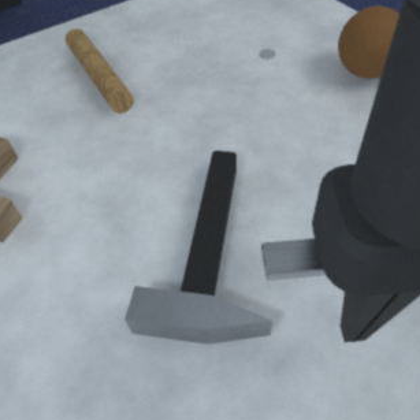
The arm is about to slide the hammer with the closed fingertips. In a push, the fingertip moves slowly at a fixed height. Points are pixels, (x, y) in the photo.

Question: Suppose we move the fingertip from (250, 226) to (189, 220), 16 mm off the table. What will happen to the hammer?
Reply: It slides, and turns counterclockwise by about 25° (seen from above).
